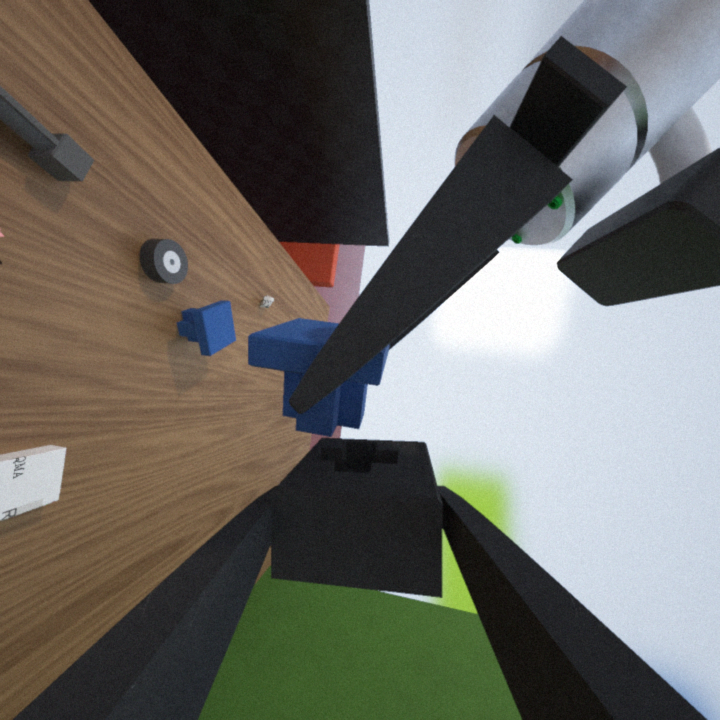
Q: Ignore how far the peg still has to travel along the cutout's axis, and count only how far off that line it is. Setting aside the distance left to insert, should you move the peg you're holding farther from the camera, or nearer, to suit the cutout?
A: Nearer
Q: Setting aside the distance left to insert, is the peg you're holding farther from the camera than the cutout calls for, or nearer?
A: Farther
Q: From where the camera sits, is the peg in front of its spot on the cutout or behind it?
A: behind
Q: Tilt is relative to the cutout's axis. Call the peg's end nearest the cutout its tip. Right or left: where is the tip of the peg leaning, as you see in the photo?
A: left
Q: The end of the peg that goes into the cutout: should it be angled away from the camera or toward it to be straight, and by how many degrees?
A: Toward the camera, 14°
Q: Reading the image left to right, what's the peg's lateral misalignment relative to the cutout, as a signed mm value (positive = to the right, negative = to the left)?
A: -14.6 mm
